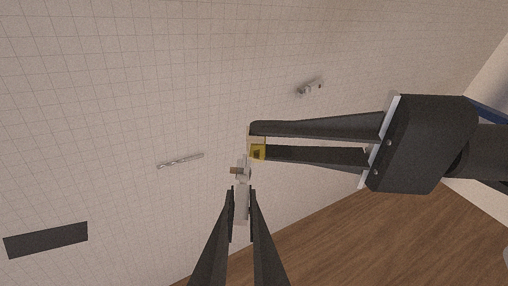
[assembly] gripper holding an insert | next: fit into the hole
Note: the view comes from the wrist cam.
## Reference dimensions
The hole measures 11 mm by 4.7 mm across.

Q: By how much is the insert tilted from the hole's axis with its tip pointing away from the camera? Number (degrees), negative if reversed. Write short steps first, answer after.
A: If it were straight, the insert would be seen about 43° from end-on
It's seen about 55° from end-on
Its back end leans 55 - 43 = 12° further from the camera, so its tip points nearer to the camera
Answer: -12
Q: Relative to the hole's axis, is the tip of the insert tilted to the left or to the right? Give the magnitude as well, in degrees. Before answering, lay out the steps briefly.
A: Tip at (244, 156)
50 mm back along its center line: (240, 212)
If it were straight, that would be at (244, 204)
The difference has a component of 4.0 px to the left
At about 1.39 px/mm, that's 4.0 / 1.39 = 2.9 mm
Its back end leans asin(2.9 / 50) = 3° that way, so its tip points to the right
Answer: Right, 3°
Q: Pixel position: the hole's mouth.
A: (256, 154)
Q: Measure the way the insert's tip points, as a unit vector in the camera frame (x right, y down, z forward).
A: [0.03, -0.79, 0.61]
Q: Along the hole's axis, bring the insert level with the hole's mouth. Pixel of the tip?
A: (244, 155)
